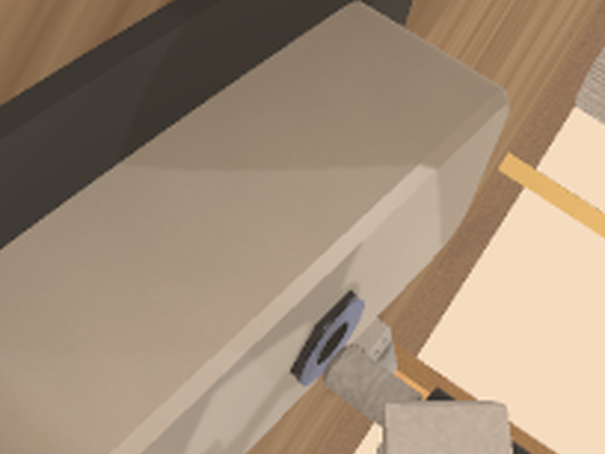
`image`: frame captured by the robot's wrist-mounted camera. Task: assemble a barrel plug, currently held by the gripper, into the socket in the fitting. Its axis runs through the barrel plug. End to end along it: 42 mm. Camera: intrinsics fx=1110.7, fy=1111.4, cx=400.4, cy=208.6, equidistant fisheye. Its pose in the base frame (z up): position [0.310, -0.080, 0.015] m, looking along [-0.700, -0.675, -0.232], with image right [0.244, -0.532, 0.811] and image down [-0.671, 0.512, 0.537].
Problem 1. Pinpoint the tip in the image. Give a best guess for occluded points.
[333, 360]
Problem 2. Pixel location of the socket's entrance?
[332, 342]
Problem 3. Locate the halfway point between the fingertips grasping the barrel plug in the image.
[437, 425]
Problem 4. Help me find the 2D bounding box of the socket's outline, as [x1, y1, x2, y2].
[316, 321, 348, 364]
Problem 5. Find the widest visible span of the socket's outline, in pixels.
53
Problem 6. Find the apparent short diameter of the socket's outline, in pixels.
11
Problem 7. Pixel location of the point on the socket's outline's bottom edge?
[317, 364]
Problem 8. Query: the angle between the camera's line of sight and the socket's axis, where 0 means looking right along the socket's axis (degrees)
78
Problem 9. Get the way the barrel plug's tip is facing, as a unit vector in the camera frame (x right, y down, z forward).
[-0.80, -0.56, 0.19]
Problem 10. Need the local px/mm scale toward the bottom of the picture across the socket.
8.9
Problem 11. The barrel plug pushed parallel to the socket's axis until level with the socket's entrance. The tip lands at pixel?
[321, 352]
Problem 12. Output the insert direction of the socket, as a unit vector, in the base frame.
[0.00, 0.00, -1.00]
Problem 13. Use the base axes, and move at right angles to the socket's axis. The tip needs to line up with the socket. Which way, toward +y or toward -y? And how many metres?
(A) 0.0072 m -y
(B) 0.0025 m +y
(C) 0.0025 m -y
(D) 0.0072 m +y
C
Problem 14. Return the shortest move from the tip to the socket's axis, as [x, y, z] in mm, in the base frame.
[-0.7, -2.5, 0.0]
